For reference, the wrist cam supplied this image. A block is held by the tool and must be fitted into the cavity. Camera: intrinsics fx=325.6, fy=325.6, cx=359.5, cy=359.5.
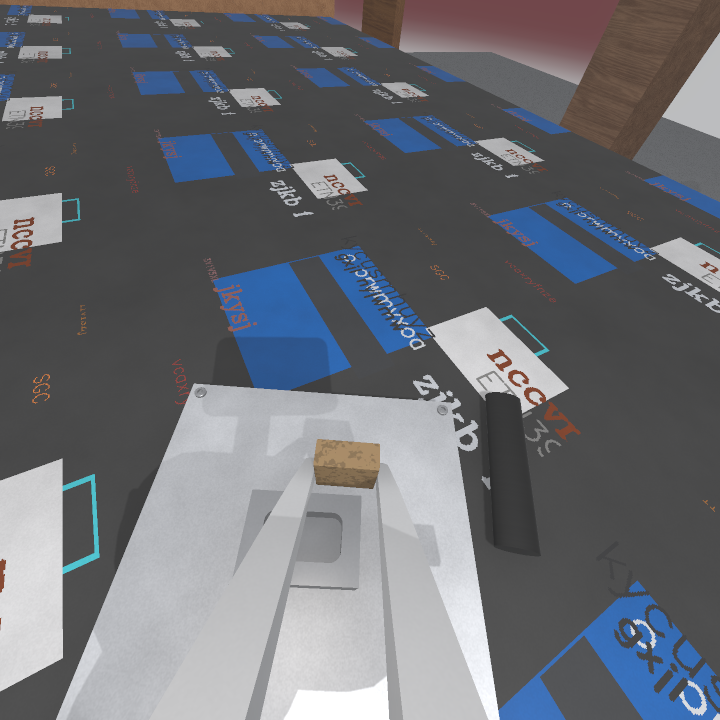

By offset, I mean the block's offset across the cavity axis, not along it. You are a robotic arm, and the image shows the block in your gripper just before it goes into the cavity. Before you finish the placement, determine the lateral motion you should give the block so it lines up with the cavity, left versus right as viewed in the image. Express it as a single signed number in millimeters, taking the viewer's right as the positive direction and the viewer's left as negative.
-14.8 mm
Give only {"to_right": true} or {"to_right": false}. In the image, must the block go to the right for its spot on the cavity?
{"to_right": false}
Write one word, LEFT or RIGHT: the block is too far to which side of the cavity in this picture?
RIGHT
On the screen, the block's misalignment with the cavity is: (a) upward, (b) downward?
(a) upward
